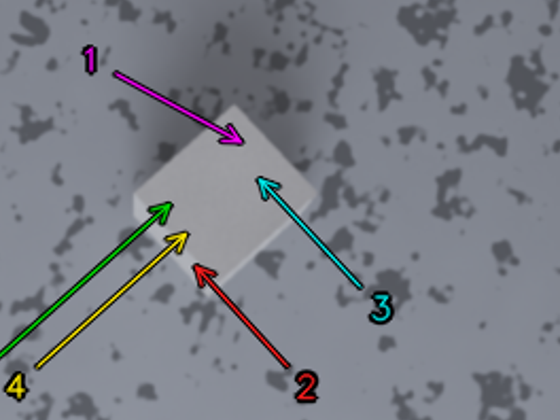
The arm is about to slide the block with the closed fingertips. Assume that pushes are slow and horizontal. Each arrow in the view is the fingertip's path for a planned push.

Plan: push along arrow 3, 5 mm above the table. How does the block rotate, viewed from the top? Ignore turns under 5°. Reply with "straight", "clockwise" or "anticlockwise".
anticlockwise
